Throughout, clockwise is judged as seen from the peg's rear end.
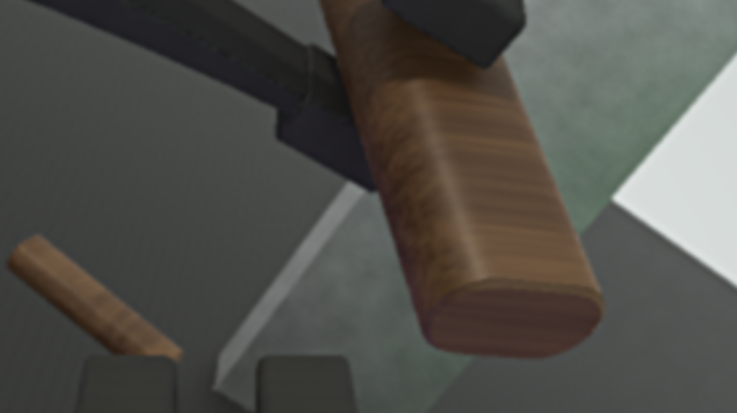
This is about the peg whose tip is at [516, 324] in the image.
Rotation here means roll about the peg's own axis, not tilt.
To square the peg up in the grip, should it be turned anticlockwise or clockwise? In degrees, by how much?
Anticlockwise, 14°

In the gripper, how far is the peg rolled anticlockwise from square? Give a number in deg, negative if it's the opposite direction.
-14
